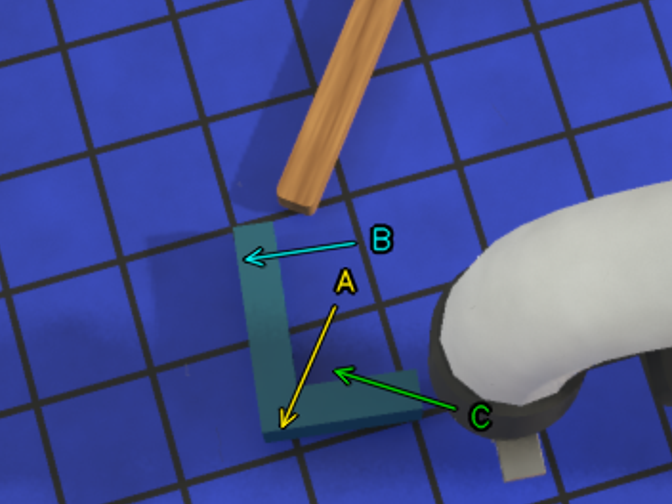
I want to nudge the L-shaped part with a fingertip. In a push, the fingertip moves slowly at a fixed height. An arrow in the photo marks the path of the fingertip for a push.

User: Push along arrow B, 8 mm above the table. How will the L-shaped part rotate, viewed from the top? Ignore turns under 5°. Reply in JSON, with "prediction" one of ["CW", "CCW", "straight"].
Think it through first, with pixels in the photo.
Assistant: The push goes from (354, 243) to (246, 259).
In the photo, it goes mostly left.
The center of mass is at (301, 357).
The push's line passes above the center of mass.
Pushing left, above the center of mass, turns it counterclockwise.
Answer: {"prediction": "CCW"}
